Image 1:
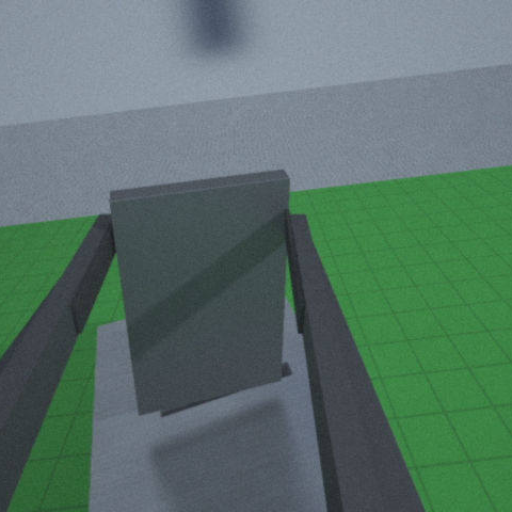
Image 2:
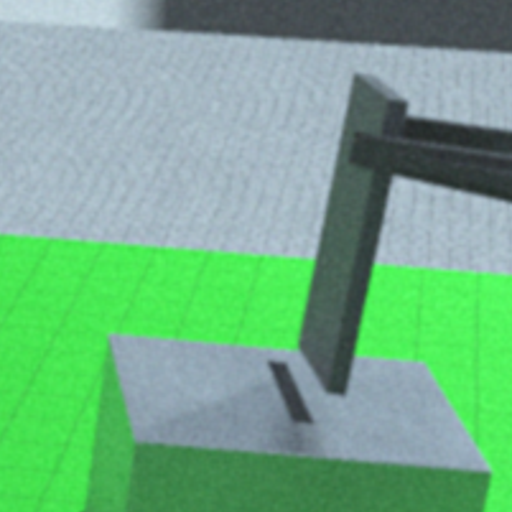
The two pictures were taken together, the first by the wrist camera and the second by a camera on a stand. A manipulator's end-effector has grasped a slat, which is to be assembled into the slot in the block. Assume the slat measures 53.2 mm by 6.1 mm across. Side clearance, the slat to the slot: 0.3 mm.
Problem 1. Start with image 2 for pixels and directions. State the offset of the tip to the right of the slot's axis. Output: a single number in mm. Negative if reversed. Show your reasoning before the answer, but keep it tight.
Tip at [320, 370], slot at [289, 390]
Gap along the axis ≈ 10.0 mm
Pushed straight in, it lands at [315, 400]
Its miss has a component of 27.1 px to the right
Scale that way ≈ 3.22 px/mm
Offset = 27.1 / 3.22 = 8.4 mm
Answer: 8.4
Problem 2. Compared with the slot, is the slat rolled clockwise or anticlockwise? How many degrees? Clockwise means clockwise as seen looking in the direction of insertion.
1° clockwise
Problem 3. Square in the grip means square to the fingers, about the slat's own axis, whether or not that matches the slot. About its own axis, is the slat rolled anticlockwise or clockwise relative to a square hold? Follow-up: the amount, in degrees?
15° anticlockwise
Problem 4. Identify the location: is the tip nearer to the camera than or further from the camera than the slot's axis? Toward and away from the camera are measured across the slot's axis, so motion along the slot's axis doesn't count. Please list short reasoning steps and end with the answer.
Image 2: tip at [320, 370], slot at [289, 390]
Image 1: tip at [211, 390], slot at [227, 388]
Let g be the gap along the axis, d the offset away from image 2's camera, and s the offset to the right in image 2
s ≈ 8.4 mm
In image 2 it looks 7.7 mm out along the axis: 0.94 g + 0.34 d = 7.7
In image 1 it looks -6.0 mm across the axis (right is positive): 0.99 d - 0.13 s = -6.0
Solving: g = 10.0 mm, d = -5.0 mm
Answer: Nearer
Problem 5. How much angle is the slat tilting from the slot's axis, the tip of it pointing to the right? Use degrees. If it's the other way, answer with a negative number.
-2
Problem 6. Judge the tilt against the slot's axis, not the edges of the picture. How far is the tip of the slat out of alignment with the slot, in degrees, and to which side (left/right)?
2 degrees, left
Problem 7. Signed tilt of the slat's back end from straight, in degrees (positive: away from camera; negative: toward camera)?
+5°
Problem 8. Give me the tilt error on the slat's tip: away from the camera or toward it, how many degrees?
Toward the camera, 5°
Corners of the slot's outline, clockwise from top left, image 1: [159, 402], [287, 361], [293, 374], [160, 417]
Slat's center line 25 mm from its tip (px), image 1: [209, 341]
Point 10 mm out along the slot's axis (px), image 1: [224, 369]
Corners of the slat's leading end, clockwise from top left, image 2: [297, 347], [315, 349], [345, 396], [326, 393]
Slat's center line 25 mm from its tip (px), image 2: [337, 292]
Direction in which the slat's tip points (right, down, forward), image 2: [-0.16, 0.93, 0.33]
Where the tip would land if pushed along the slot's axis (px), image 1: [214, 409]
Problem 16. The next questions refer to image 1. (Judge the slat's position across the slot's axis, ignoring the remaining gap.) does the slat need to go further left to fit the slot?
no
